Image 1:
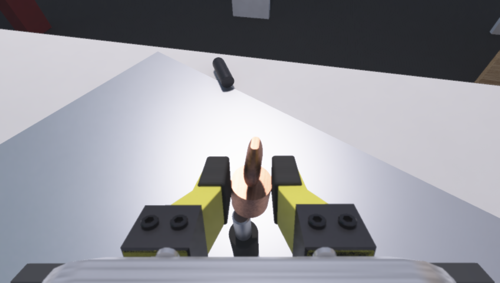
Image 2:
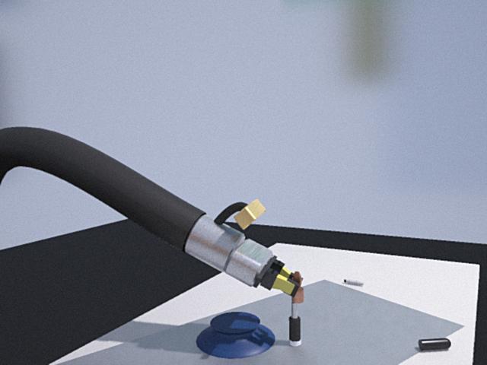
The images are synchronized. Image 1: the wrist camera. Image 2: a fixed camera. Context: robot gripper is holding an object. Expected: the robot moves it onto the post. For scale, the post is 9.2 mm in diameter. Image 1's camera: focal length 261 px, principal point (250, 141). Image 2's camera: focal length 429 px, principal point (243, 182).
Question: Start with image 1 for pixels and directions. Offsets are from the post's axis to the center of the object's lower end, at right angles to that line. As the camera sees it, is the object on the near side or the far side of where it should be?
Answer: the far side

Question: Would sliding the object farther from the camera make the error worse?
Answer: Yes

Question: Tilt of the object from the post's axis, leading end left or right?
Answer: Left

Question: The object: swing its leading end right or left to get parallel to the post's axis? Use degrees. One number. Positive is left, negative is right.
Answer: -4
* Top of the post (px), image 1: (241, 215)
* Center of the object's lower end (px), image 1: (249, 200)
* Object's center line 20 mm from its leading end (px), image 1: (251, 179)
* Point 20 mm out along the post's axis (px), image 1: (238, 195)
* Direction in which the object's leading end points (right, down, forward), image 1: [-0.04, 0.63, 0.77]
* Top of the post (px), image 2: (294, 301)
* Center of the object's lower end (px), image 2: (297, 300)
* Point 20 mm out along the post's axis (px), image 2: (294, 288)
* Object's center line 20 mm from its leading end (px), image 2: (297, 288)
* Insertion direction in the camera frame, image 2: [0.03, 0.99, 0.10]
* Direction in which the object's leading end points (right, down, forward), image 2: [0.05, 0.98, 0.17]
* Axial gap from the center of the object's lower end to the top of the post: 3.7 mm
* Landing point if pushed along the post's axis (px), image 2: (297, 303)
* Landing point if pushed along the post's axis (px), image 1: (250, 204)

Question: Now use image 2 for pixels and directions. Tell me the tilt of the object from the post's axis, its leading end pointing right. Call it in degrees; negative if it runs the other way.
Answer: 1
